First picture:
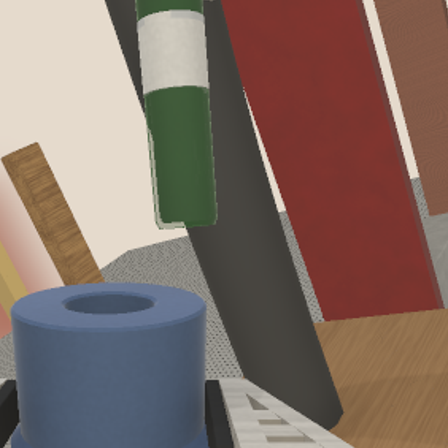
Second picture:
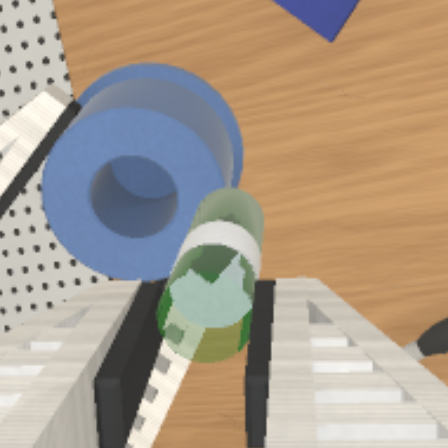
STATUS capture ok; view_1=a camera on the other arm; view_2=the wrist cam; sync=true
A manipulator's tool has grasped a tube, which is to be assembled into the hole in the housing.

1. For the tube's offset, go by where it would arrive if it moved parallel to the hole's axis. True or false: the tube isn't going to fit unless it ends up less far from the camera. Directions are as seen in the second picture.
False
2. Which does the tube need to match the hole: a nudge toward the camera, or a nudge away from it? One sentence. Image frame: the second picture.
It needs a nudge away from the camera.
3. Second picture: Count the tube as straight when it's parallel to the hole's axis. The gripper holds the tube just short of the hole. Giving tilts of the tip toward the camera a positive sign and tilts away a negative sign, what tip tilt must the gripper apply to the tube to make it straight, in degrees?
+7°
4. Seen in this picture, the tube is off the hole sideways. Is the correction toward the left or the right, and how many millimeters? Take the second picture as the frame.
Toward the left, 13.5 mm
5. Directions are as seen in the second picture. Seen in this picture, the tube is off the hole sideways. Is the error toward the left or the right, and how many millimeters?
Toward the right, 13.5 mm
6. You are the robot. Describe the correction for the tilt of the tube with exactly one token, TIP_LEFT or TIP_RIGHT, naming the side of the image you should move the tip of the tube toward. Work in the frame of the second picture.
TIP_LEFT
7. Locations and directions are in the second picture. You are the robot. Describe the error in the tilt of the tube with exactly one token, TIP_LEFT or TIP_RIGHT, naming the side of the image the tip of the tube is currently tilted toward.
TIP_RIGHT
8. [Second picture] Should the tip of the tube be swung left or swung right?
It should be swung left.
